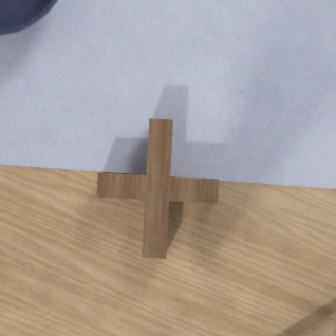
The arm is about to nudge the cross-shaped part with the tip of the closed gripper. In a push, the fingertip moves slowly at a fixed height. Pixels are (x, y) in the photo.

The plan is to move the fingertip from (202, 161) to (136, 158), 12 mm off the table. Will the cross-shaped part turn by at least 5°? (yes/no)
yes
